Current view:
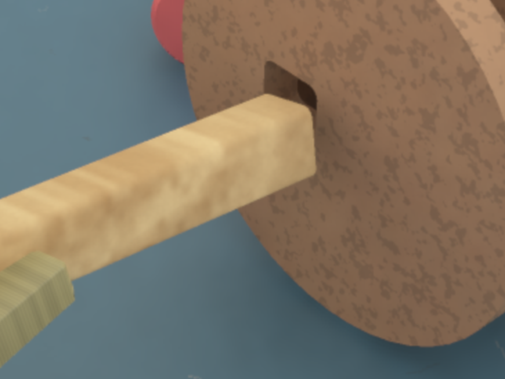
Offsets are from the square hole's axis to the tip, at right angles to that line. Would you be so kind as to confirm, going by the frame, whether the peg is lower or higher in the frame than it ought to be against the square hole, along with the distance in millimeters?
Lower, 3.7 mm

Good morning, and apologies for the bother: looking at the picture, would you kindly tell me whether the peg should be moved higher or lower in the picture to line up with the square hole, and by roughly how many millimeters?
Higher, by 3.7 mm

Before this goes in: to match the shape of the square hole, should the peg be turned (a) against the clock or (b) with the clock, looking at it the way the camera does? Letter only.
b

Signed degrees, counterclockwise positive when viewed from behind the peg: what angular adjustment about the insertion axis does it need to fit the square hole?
-16

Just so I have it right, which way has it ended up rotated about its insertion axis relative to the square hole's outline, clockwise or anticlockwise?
Anticlockwise

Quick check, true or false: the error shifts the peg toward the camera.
True

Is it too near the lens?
Yes

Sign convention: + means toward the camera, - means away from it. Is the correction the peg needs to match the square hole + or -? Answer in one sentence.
The correction is -.

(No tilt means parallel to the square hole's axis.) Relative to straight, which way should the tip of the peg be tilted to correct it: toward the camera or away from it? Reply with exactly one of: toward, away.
toward

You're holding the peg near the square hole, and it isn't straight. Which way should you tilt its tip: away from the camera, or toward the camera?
toward

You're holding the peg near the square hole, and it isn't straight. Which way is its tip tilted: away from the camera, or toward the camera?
away

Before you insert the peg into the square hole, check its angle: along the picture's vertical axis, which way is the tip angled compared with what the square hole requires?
Down

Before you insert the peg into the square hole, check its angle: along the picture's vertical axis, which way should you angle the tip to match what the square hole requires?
Up
